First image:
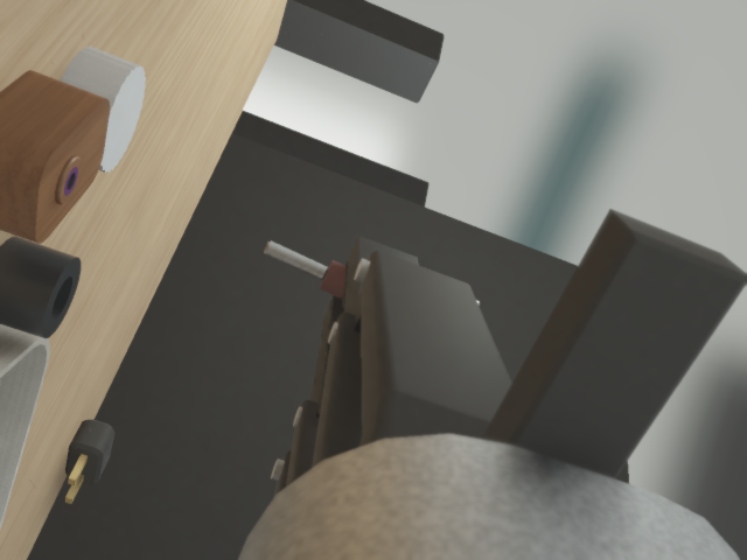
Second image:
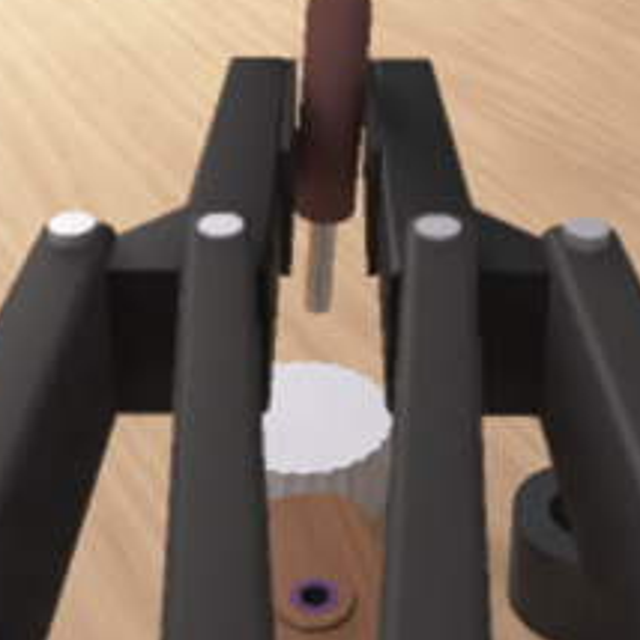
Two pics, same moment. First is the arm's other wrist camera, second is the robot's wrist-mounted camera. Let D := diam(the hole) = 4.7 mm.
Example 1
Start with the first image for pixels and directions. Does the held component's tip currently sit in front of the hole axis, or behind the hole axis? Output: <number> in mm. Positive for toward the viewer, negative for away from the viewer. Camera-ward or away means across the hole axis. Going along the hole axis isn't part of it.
-3.1
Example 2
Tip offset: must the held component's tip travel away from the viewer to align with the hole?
no
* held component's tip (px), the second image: [316, 309]
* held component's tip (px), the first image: [266, 246]
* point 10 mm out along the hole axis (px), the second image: [314, 547]
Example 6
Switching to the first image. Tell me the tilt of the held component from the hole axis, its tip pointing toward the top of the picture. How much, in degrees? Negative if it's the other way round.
5
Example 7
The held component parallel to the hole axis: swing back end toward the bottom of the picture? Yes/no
no
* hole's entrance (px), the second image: [314, 596]
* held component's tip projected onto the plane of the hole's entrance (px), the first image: [76, 178]
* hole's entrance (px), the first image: [71, 181]
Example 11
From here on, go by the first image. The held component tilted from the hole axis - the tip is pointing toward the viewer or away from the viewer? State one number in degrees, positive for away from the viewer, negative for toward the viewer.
3
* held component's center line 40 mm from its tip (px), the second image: [334, 71]
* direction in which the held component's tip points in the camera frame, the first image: [-0.90, -0.42, -0.09]
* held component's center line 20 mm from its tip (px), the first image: [332, 277]
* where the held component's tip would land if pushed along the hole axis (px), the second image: [315, 581]
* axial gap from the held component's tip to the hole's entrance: 52.1 mm
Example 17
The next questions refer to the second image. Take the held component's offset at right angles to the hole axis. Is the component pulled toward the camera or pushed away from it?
pushed
